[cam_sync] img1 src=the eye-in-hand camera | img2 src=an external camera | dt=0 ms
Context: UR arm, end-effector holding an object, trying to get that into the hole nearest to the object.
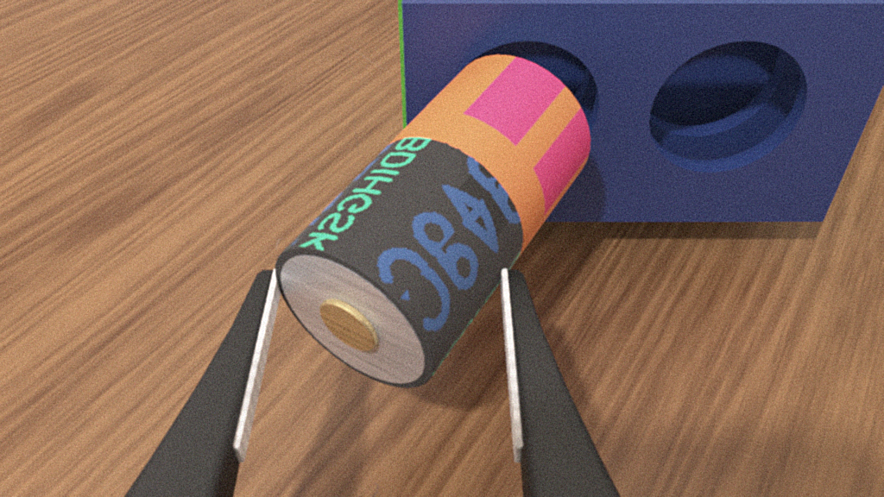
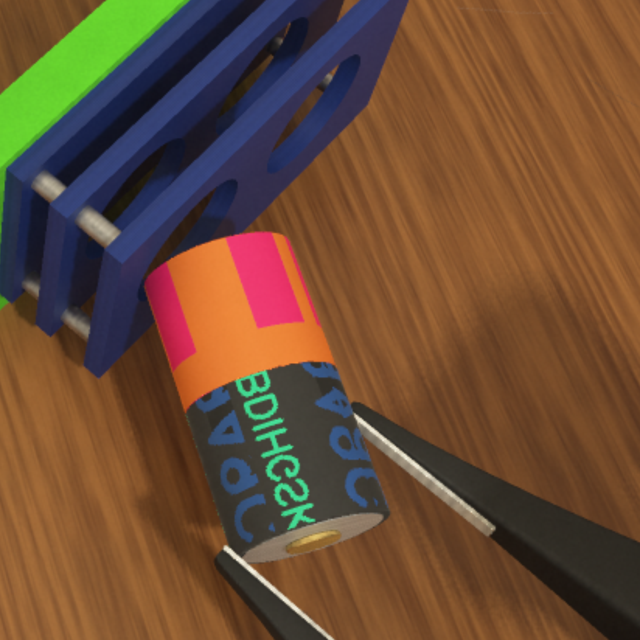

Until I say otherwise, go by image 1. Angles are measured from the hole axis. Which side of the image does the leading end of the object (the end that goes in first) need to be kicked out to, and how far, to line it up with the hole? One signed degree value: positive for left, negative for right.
32°
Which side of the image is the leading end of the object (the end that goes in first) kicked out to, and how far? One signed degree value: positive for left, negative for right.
-32°
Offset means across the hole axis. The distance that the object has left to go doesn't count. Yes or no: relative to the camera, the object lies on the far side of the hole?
No
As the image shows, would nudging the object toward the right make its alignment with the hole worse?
No
